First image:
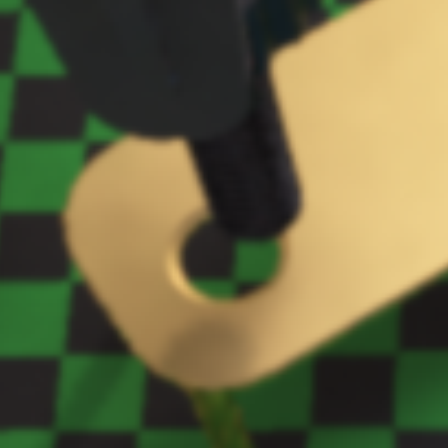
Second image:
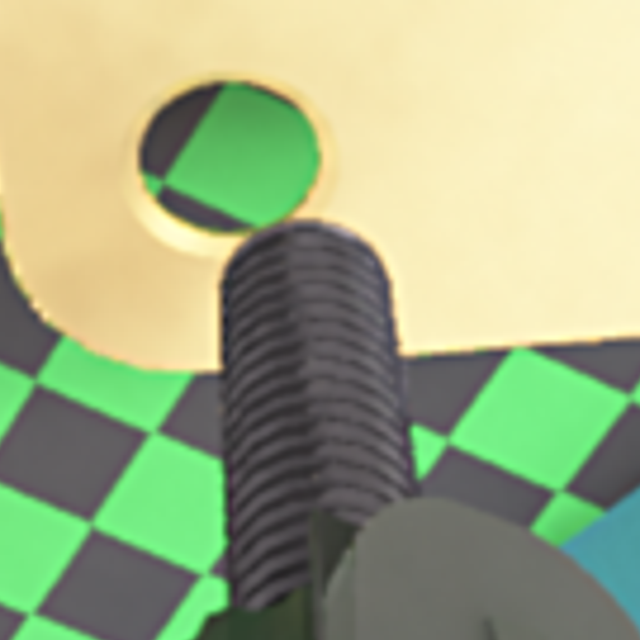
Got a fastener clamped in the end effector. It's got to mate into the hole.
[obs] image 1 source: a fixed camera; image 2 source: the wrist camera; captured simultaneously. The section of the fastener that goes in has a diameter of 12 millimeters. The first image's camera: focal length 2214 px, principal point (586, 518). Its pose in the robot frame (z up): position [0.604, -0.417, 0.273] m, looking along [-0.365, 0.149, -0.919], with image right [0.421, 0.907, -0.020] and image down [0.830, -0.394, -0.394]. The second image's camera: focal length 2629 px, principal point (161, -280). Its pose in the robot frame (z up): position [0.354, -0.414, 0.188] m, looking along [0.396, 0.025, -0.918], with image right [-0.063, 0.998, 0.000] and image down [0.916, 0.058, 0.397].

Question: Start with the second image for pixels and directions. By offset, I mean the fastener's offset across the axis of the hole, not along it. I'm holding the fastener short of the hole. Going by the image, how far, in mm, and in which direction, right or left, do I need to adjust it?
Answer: 5 mm, left

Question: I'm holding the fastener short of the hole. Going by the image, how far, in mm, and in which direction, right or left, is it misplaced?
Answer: 5 mm, right

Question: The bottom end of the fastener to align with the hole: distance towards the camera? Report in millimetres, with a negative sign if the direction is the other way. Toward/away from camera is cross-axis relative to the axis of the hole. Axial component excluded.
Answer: 3

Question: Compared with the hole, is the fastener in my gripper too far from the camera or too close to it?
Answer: It's too far from the camera.

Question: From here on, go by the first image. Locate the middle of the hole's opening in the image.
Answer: (228, 252)

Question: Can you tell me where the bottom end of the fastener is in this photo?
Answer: (256, 204)

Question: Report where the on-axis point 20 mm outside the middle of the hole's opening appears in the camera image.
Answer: (199, 166)

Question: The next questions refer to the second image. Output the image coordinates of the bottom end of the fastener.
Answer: (304, 287)

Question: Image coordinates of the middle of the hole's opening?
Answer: (229, 165)

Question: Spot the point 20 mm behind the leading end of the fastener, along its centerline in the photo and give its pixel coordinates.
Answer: (321, 487)

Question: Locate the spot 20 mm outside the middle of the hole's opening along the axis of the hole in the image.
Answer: (237, 340)

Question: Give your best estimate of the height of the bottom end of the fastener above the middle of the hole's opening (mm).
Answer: 11 mm

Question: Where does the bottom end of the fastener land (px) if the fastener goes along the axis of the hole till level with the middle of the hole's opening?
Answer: (296, 194)

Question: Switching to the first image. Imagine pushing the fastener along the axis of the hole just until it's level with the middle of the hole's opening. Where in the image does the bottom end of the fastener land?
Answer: (270, 250)
